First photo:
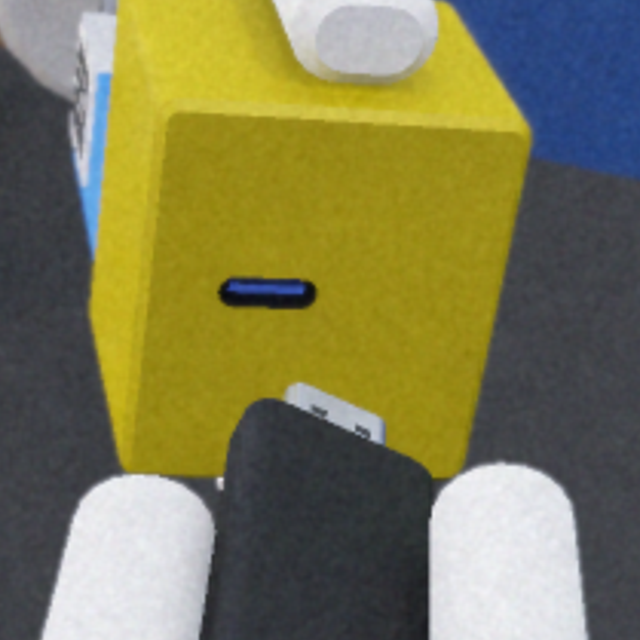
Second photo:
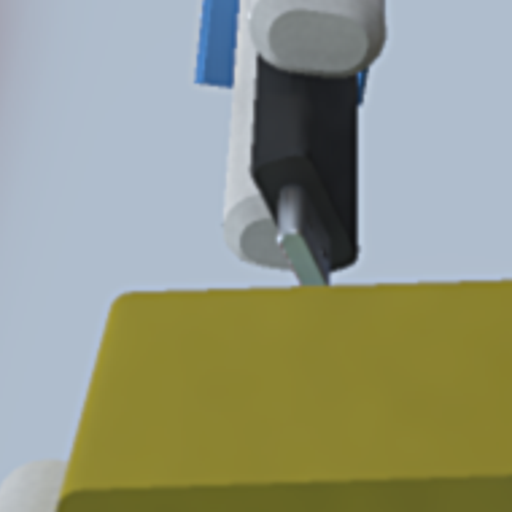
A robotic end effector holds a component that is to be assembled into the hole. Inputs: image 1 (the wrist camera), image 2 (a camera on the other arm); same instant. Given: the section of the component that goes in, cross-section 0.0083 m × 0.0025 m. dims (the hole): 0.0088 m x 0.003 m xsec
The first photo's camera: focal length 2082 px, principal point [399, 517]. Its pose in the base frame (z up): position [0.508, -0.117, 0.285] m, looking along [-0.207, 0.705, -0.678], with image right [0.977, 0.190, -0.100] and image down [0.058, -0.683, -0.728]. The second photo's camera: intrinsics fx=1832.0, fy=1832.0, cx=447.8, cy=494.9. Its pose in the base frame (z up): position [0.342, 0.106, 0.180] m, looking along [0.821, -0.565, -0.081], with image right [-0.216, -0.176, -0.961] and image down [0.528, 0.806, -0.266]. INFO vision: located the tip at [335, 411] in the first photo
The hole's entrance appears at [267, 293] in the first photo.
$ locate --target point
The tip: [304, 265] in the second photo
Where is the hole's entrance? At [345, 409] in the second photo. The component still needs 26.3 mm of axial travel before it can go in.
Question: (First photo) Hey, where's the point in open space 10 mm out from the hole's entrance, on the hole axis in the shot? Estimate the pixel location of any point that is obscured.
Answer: [288, 351]
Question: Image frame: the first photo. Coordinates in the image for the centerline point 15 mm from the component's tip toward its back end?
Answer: [327, 520]
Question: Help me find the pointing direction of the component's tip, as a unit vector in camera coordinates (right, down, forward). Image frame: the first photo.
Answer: [0.01, -0.55, 0.84]
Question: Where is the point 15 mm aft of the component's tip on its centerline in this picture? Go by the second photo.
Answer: [306, 166]
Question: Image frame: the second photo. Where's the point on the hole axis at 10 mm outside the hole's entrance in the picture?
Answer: [347, 348]
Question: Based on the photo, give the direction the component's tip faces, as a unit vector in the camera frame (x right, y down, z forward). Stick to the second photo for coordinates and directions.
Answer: [0.04, 0.72, -0.69]
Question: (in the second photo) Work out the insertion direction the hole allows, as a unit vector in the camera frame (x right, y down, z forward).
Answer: [0.03, 0.54, -0.84]
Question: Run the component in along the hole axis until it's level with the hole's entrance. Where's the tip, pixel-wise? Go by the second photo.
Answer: [292, 412]
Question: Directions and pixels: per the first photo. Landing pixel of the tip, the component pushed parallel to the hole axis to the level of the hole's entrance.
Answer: [275, 250]
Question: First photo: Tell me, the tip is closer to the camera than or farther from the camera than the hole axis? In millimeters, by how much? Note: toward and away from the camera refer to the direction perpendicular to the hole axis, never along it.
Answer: 3.7 mm closer
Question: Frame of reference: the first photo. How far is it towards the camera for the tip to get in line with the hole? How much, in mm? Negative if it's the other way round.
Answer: -3.7
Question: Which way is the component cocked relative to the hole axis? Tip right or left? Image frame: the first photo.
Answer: right
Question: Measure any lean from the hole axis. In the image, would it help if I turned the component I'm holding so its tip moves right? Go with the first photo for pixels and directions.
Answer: No
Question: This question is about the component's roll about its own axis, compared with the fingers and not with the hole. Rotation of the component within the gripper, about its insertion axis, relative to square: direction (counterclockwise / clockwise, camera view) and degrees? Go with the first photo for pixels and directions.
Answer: clockwise, 30°
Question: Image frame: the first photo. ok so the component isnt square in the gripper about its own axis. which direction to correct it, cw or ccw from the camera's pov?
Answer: ccw
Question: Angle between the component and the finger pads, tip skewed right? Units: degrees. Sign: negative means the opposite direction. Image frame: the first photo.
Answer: 0
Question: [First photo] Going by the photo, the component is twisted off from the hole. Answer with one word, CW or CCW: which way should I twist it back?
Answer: CCW
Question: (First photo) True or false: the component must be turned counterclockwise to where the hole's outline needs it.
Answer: True
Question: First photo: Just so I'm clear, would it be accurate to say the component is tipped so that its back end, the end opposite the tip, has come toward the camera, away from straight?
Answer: Yes
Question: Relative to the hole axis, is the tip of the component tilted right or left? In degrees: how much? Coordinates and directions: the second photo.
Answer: 1° right
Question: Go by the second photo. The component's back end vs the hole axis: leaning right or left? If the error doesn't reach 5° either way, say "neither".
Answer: neither
